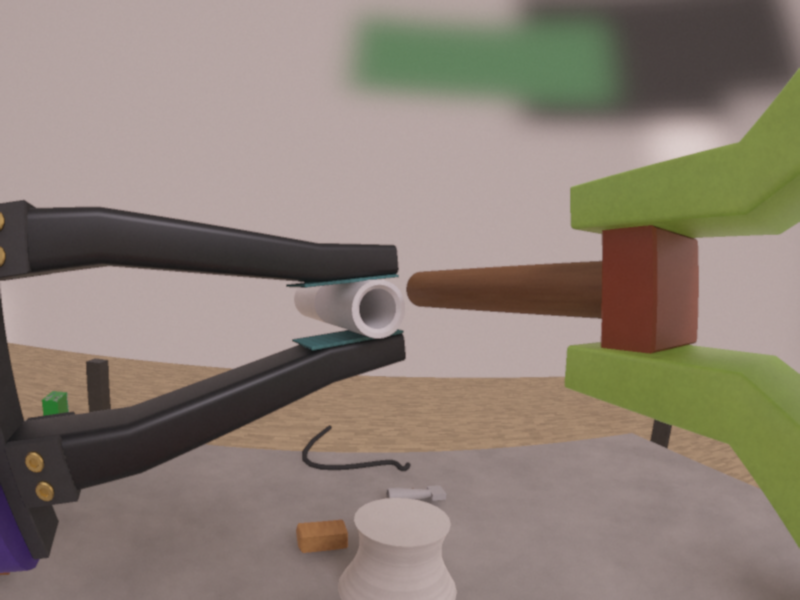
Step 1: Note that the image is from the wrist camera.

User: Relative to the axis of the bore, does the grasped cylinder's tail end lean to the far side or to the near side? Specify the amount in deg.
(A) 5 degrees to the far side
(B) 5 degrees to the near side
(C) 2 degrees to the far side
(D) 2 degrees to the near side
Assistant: C

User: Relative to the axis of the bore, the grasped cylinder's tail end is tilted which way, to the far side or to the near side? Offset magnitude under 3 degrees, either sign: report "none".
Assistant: none

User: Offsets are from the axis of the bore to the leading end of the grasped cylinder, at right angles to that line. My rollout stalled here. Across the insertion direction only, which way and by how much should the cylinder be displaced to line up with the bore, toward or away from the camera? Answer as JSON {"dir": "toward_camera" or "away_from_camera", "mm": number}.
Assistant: {"dir": "toward_camera", "mm": 12.9}

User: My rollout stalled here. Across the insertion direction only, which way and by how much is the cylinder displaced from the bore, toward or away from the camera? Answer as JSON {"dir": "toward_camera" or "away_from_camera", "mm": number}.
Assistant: {"dir": "away_from_camera", "mm": 12.9}

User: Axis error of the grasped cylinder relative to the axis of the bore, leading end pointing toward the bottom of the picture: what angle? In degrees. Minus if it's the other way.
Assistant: +1
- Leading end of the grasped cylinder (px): x=421, y=289
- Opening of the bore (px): x=379, y=309
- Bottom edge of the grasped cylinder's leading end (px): x=420, y=306
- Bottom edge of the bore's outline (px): x=377, y=329
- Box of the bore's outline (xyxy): [360, 288, 397, 329]
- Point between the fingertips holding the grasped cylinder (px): x=608, y=288
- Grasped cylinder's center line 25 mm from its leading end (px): x=474, y=289
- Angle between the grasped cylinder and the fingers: 3 degrees

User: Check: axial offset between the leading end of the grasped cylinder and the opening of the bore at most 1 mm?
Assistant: Yes
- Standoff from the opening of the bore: 0.3 mm
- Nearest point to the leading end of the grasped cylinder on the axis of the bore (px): x=379, y=309
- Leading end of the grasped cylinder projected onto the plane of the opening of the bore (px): x=421, y=289
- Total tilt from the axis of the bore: 2 degrees
